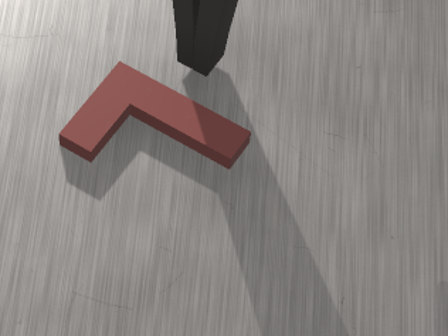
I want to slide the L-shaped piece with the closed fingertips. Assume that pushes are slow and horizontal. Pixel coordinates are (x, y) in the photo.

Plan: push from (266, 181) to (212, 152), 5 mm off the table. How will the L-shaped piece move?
It slides along with almost no turn.

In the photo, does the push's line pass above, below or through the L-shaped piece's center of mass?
Through it

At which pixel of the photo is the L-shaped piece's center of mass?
(149, 117)
